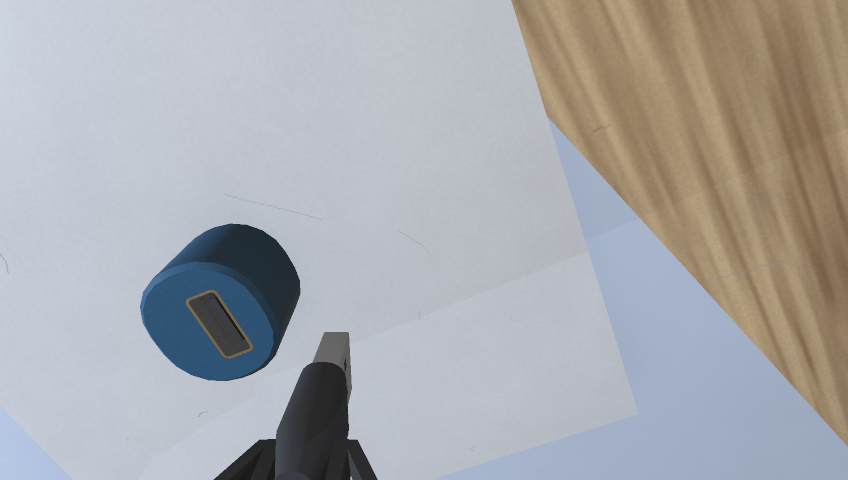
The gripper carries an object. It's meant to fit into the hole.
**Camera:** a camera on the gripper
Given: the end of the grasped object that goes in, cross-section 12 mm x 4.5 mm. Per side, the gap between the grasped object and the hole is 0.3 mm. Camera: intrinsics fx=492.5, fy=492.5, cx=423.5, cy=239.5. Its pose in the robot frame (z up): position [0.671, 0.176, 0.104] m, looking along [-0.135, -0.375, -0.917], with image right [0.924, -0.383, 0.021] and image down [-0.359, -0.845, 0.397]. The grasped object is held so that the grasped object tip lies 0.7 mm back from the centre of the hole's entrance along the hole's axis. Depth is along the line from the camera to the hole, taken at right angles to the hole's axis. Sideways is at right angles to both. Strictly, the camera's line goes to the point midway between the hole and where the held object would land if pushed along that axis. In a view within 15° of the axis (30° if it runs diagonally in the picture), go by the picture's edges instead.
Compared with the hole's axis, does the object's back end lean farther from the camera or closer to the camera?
closer

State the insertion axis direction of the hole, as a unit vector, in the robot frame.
[0.00, 0.00, -1.00]

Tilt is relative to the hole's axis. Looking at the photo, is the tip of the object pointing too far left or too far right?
It's pointing too far right.

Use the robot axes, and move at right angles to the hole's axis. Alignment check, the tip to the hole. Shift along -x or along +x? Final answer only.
-x

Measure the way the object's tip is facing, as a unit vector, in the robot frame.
[-0.02, -0.10, -1.00]

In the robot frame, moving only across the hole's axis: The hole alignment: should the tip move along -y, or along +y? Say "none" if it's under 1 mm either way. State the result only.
+y

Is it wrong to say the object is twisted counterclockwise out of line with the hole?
Yes
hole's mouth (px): [220, 325]
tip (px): [338, 360]
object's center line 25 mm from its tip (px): [307, 462]
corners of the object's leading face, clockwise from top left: [323, 331], [349, 331], [352, 389], [327, 389]
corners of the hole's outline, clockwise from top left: [187, 301], [213, 291], [251, 347], [226, 357]
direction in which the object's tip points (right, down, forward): [0.00, -0.31, 0.95]
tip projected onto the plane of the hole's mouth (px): [338, 358]
